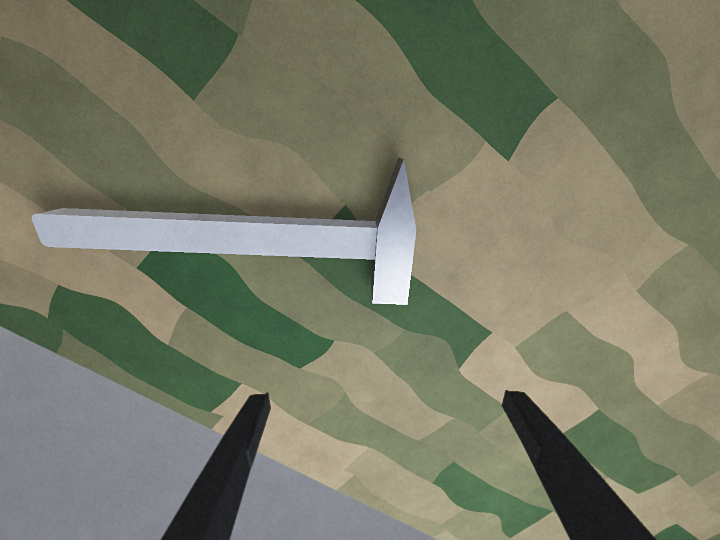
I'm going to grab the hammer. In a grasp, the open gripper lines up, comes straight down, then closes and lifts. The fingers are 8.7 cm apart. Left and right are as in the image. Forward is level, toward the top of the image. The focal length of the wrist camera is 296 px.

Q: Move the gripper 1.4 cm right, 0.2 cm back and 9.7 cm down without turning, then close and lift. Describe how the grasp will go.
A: The fingers miss it, and close on air.
